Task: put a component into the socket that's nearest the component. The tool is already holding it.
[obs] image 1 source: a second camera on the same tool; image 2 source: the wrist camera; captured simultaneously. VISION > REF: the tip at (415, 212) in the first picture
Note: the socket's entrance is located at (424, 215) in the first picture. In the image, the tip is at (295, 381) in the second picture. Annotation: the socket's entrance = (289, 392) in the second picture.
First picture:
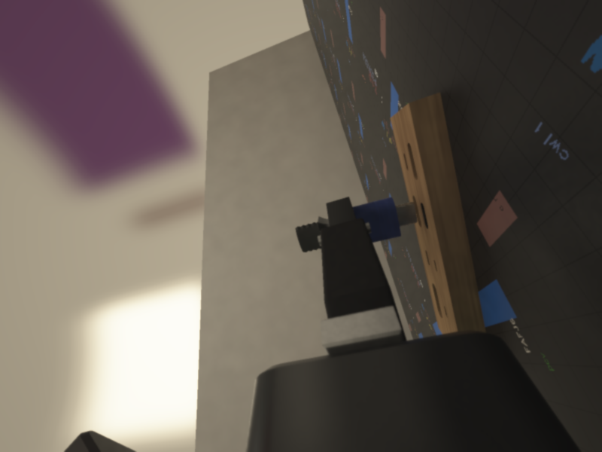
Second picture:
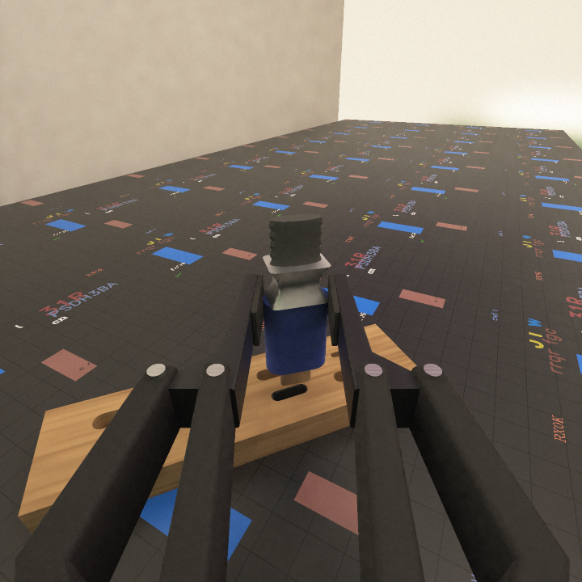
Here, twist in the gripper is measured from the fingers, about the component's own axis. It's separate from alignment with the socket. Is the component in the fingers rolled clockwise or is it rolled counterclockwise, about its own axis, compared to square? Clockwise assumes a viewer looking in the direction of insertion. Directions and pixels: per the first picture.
Counterclockwise
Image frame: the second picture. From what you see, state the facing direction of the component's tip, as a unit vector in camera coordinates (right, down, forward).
[-0.01, 0.87, 0.49]
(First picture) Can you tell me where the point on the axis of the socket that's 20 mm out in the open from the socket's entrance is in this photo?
(392, 224)
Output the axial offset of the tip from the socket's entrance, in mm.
4 mm
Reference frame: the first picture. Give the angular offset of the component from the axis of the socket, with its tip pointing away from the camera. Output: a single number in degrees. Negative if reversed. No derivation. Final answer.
-1
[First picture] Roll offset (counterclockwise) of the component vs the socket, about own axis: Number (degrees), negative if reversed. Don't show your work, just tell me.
-6
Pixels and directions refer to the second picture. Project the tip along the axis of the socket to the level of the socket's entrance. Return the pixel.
(295, 388)
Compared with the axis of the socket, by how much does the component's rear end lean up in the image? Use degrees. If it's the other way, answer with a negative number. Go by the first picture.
1
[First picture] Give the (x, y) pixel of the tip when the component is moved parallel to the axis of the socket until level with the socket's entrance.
(422, 210)
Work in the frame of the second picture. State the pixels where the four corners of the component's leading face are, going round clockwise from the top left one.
(280, 382), (308, 376), (310, 380), (282, 386)
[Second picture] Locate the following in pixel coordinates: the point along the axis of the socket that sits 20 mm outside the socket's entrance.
(289, 359)
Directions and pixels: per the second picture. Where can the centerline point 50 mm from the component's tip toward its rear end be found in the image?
(296, 285)
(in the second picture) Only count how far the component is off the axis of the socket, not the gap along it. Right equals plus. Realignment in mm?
-3 mm
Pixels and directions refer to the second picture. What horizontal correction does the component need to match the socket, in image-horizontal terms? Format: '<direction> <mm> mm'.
left 3 mm
